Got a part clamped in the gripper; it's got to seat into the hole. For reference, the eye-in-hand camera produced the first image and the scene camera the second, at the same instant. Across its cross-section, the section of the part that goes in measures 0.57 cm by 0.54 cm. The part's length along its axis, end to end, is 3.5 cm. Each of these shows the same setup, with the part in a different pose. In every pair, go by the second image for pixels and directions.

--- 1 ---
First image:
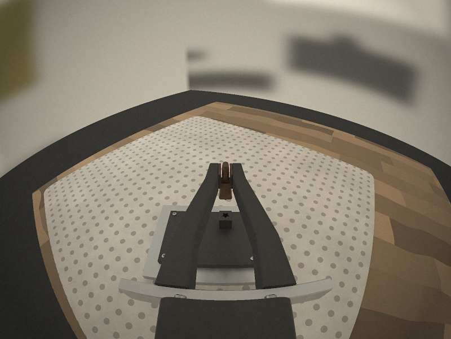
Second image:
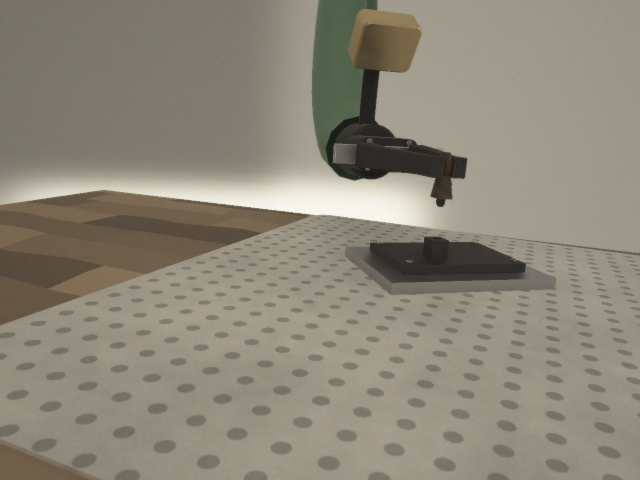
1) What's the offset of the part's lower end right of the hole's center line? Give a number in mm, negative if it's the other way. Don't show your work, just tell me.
0.0
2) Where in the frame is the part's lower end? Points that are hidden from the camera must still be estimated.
[440, 206]
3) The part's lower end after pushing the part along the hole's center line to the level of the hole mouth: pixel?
[436, 238]

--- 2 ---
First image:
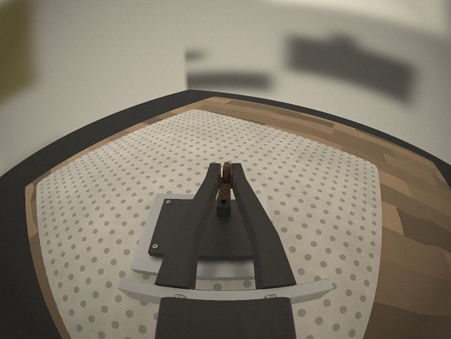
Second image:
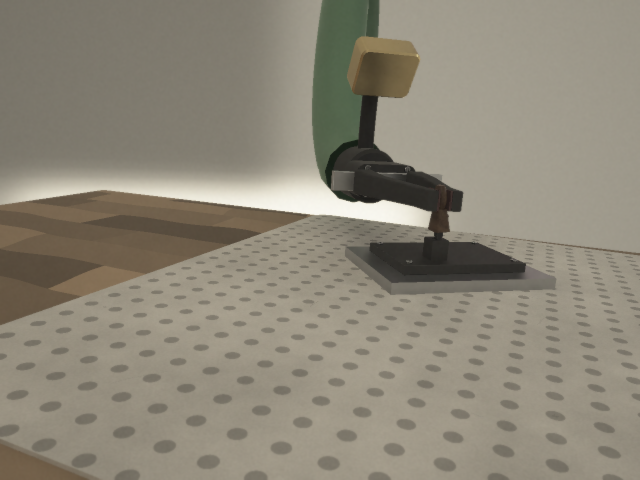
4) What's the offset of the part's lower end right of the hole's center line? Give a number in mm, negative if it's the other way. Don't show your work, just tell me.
+1.1
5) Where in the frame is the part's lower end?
[438, 239]
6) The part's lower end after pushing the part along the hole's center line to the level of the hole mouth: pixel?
[438, 239]

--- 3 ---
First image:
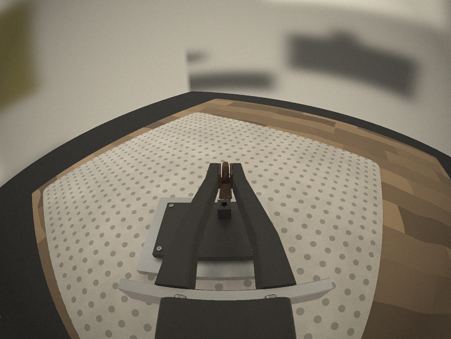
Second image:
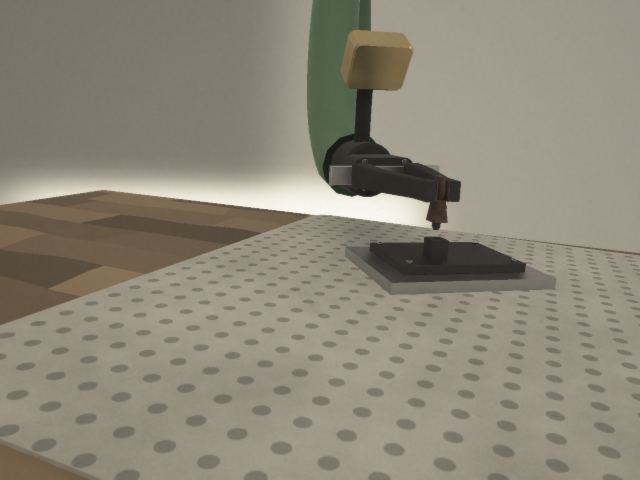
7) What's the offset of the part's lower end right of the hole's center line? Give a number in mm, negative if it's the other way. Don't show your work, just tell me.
-1.0
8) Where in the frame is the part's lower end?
[436, 229]
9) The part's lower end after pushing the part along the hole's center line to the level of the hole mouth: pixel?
[435, 238]

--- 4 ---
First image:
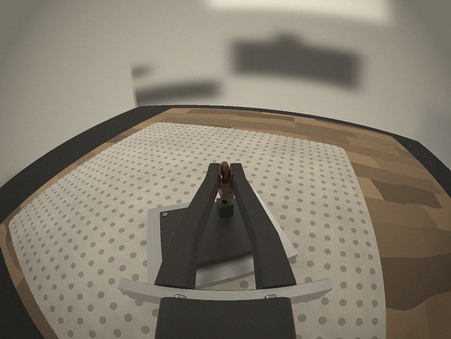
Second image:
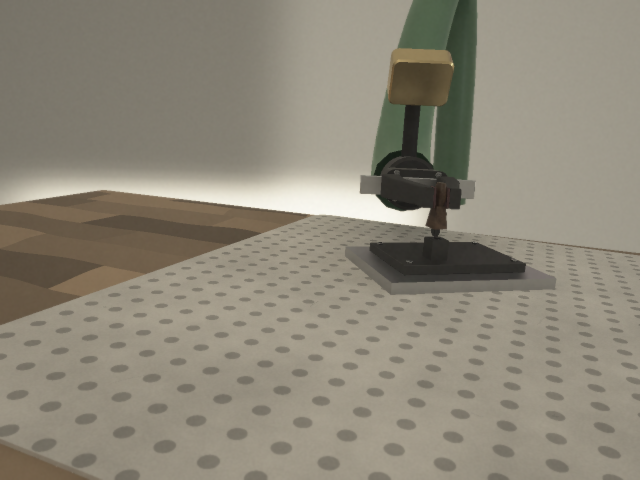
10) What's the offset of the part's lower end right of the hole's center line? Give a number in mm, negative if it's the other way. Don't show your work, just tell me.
-1.2
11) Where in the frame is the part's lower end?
[435, 236]
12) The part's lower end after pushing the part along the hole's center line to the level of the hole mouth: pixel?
[434, 238]

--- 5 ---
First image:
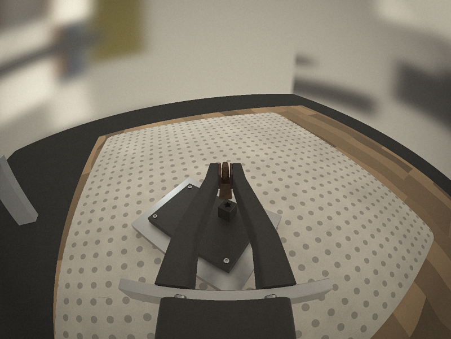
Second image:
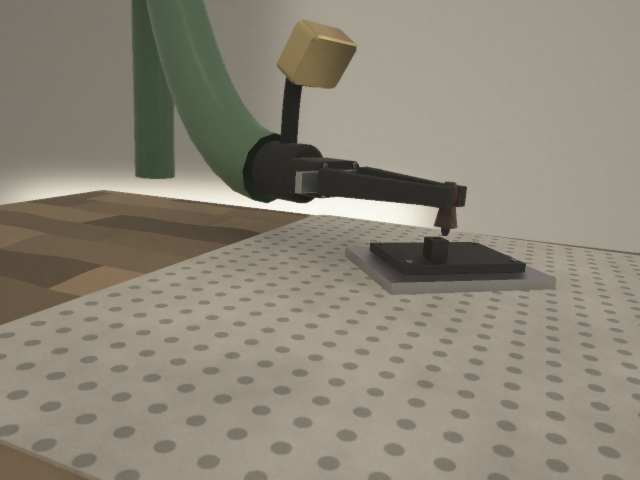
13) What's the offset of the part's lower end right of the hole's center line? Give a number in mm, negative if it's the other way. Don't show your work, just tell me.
+4.7
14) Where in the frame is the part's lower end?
[444, 235]
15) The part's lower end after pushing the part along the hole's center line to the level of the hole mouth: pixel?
[444, 239]
